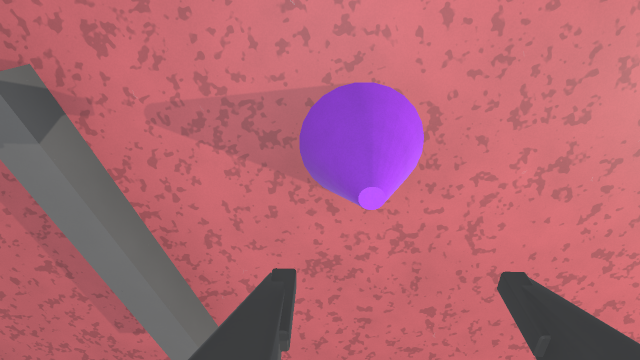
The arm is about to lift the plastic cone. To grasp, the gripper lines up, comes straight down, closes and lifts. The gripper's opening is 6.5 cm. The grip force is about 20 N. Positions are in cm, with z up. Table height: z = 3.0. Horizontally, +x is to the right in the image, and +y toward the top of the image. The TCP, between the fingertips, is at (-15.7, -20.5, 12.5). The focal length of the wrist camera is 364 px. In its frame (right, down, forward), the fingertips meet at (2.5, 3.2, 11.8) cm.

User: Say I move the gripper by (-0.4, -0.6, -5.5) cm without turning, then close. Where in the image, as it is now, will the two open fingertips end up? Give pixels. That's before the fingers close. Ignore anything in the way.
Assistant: (297, 204) and (437, 205)

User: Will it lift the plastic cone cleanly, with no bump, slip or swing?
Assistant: No
